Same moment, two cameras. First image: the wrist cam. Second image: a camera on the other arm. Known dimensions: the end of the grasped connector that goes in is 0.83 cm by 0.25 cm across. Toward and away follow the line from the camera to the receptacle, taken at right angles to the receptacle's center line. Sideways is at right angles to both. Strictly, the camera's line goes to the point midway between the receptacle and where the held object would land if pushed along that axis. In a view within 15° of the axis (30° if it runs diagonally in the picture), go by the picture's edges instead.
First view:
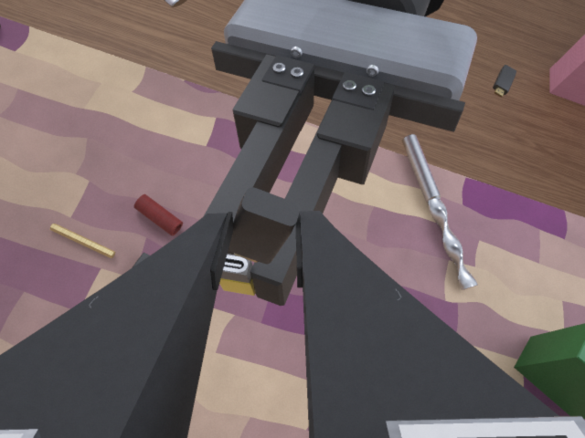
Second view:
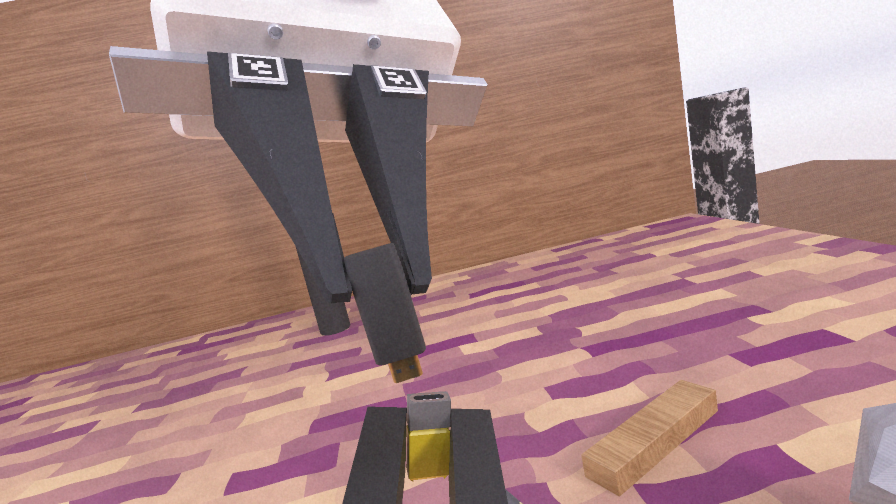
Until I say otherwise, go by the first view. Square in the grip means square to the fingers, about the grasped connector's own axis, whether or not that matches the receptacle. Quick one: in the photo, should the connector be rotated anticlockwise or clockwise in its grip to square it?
It should be rotated anticlockwise in its grip.
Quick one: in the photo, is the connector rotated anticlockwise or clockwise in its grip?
It's rotated clockwise in its grip.
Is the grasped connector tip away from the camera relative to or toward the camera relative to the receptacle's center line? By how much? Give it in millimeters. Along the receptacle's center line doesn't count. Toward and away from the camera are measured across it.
2.4 mm toward
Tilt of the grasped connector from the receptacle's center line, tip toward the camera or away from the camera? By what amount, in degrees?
9.7° away
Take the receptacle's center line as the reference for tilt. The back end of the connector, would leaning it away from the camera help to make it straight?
Yes
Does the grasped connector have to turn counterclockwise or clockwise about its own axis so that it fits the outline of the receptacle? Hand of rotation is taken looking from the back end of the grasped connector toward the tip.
counterclockwise
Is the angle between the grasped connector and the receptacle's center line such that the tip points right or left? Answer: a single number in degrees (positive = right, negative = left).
-13.7
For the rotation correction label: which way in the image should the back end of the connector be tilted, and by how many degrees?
Left, 13.7°
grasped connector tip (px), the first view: (246, 255)
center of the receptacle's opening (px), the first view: (230, 263)
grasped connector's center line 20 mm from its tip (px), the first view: (258, 232)
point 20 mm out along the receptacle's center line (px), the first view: (218, 237)
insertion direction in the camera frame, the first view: [0.04, 0.44, 0.90]
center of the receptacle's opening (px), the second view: (428, 397)
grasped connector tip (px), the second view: (408, 378)
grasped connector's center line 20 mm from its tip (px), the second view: (387, 311)
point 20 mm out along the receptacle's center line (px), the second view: (429, 328)
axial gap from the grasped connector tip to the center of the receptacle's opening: 6.5 mm
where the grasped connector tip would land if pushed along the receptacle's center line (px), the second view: (408, 400)
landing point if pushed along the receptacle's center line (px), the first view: (249, 263)
